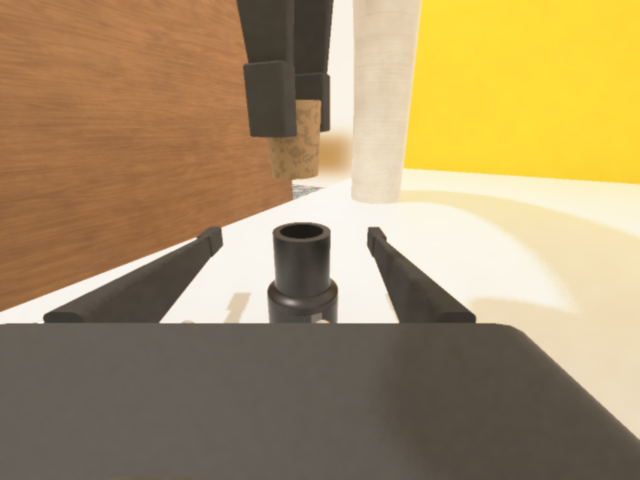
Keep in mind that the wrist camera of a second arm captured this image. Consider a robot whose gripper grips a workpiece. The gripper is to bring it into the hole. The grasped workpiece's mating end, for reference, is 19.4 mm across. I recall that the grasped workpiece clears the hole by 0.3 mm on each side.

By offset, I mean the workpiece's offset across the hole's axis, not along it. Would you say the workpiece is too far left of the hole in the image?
Yes
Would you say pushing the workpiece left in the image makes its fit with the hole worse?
Yes
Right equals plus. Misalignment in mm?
-2.2 mm
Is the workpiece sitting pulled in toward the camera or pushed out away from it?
Pulled in toward the camera, 9.8 mm.
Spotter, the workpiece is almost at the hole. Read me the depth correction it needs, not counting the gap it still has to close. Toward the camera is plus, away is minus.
-9.8 mm
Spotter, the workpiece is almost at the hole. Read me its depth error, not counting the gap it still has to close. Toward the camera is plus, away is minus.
+9.8 mm
